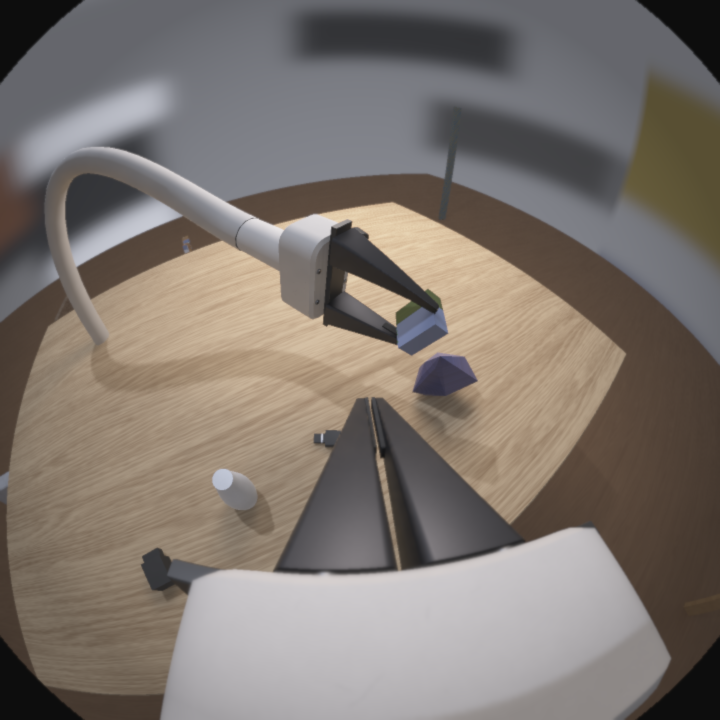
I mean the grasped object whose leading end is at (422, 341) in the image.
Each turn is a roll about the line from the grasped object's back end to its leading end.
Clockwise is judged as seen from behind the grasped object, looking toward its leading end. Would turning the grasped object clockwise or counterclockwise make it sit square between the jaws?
clockwise
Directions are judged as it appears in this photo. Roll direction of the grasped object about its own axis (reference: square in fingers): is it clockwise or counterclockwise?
clockwise
